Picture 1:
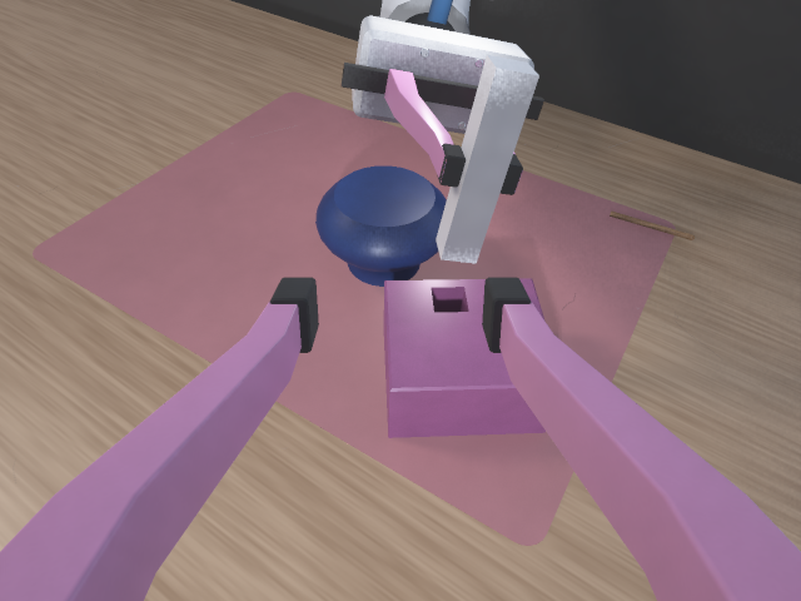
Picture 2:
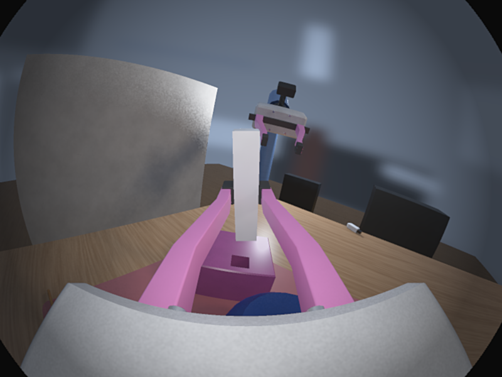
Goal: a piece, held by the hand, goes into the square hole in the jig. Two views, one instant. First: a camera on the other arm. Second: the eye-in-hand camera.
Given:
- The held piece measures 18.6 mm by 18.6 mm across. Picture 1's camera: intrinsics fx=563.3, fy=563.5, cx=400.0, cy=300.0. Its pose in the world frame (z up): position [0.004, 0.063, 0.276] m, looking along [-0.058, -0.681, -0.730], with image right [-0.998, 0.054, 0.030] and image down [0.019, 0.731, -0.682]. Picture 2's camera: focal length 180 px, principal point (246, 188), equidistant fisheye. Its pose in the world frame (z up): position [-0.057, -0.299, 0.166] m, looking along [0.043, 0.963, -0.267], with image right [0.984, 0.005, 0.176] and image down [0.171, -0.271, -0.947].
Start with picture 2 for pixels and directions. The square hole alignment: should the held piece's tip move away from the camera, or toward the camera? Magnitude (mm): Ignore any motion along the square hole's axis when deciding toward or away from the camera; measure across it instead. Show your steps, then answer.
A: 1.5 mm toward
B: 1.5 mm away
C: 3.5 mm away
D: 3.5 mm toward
Picture 2: lower end at (246, 234), square hole at (240, 261)
Picture 1: lower end at (455, 251), square hole at (449, 299)
Let g be the gap along the axis, d the offset away from picture 2's camera, and s the offset to the right in picture 2
s ≈ 0.1 mm
In picture 2 it looks 26.1 mm out along the axis: 0.78 g + 0.63 d = 26.1
In picture 1 it looks 25.0 mm out along the axis: 0.69 g - 0.72 d - 0.08 s = 25.0
Solving: g = 34.7 mm, d = -1.5 mm
Final answer: B
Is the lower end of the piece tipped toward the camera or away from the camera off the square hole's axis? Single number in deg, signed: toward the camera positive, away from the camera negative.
-10
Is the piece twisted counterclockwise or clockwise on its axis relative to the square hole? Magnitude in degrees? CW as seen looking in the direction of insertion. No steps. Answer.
Counterclockwise, 1°
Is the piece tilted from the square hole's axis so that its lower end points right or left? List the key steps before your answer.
Lower end at (246, 234)
50 mm back along its center line: (246, 185)
If it were straight, that would be at (256, 183)
The difference has a component of 9.6 px left
At about 1.21 px/mm, that's 9.6 / 1.21 = 7.9 mm
Its back end leans asin(7.9 / 50) = 9° that way, so its lower end points right
Final answer: Right
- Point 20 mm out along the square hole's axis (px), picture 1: (453, 273)
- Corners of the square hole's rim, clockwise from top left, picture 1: (431, 287), (464, 286), (469, 311), (434, 312)
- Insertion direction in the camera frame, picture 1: [-0.03, 0.68, 0.73]
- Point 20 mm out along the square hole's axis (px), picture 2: (243, 246)
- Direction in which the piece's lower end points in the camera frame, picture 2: [0.00, 0.91, 0.41]
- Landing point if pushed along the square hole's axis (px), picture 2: (240, 262)
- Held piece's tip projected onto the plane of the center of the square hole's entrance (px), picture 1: (449, 297)
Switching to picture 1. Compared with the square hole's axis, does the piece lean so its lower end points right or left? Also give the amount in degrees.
Left, 8°
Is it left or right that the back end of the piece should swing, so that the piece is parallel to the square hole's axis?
Left
